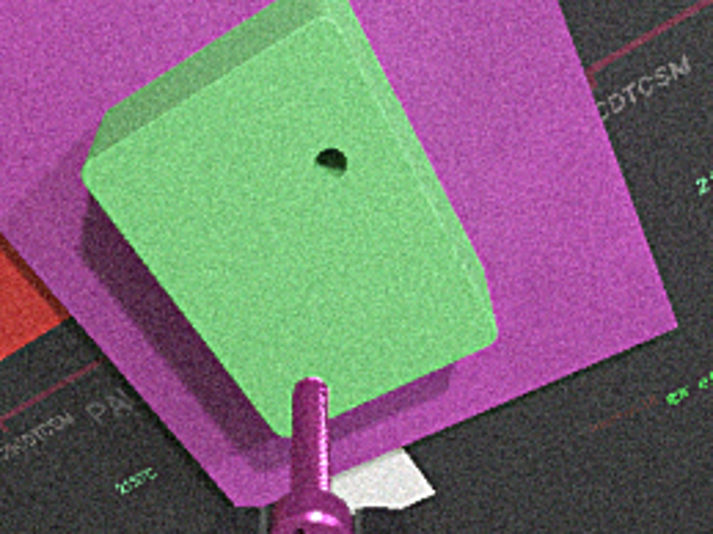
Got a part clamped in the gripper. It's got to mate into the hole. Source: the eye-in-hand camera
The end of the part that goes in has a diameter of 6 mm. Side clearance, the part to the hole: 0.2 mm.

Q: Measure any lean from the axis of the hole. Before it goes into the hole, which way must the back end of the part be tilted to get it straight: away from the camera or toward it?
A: The back end must be tilted 4° away from the camera.

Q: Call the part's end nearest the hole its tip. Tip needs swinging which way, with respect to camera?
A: Toward the camera.

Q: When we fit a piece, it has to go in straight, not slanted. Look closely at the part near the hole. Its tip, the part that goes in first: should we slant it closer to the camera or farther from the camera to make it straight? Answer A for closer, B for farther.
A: A

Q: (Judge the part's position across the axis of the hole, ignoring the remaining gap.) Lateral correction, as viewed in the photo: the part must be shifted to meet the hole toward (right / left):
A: Right

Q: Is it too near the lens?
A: No

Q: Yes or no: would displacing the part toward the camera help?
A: Yes

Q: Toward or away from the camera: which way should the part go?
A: Toward the camera
